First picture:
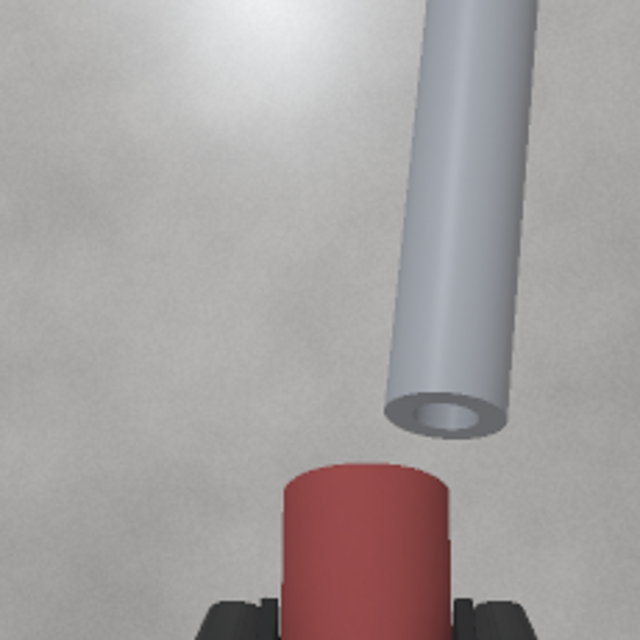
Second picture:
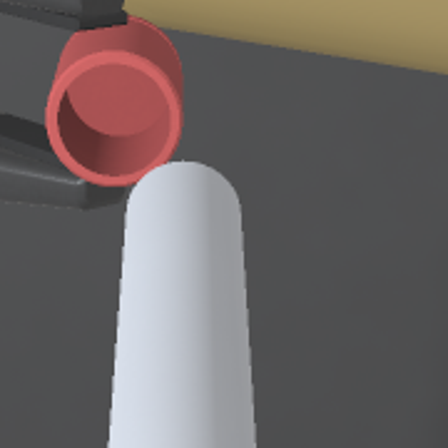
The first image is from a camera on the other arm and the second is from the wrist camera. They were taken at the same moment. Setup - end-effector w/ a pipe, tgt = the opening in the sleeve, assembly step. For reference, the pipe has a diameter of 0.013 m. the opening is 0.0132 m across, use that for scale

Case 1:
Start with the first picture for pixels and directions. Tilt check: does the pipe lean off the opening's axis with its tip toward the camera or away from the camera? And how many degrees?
0 degrees
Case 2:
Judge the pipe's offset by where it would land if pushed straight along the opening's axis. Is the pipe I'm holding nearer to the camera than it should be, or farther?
It's farther than it should be.
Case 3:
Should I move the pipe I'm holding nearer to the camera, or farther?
I should move it nearer.
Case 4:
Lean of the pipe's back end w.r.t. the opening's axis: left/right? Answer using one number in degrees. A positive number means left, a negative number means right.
-6
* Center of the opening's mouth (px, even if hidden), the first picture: (366, 489)
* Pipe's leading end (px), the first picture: (445, 416)
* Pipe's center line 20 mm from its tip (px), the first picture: (460, 246)
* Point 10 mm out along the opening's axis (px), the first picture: (366, 393)
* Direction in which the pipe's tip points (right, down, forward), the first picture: [-0.10, 0.95, -0.30]
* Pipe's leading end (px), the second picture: (183, 216)
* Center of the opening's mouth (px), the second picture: (114, 120)
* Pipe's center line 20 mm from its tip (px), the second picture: (183, 287)
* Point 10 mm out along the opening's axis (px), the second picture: (111, 141)
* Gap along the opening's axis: 10.8 mm
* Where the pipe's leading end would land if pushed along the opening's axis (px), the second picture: (183, 190)
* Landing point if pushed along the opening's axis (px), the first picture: (447, 515)
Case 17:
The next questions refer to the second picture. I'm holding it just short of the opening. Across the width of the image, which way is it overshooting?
To the right.
